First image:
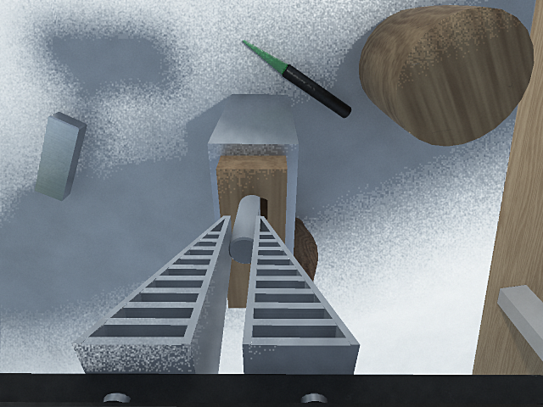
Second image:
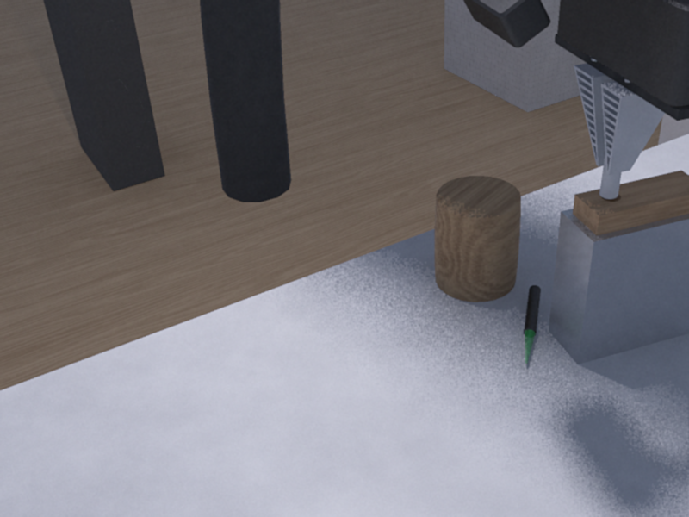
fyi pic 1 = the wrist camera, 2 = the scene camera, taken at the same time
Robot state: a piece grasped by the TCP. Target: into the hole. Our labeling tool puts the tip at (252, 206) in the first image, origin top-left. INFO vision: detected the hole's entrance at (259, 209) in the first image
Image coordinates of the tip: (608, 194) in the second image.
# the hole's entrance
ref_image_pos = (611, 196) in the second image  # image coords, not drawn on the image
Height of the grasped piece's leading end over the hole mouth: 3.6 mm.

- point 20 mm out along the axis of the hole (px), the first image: (257, 237)
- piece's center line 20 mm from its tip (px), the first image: (247, 233)
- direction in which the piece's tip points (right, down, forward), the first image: [0.03, -0.49, 0.87]
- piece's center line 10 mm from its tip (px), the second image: (610, 181)
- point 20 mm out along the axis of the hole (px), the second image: (615, 168)
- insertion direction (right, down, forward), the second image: [0.06, 0.82, 0.56]
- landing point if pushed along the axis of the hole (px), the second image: (607, 199)
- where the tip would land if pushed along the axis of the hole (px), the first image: (253, 201)
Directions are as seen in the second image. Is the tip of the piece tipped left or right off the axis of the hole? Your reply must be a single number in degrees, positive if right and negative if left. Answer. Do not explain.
0
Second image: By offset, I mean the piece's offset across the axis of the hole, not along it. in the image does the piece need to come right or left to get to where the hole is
right
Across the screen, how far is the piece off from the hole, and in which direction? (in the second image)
1.7 mm to the left
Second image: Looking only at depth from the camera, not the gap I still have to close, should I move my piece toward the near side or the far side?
Toward the far side.
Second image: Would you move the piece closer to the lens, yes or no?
No
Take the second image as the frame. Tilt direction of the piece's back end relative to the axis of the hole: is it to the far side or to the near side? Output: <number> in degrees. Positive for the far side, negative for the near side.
-2
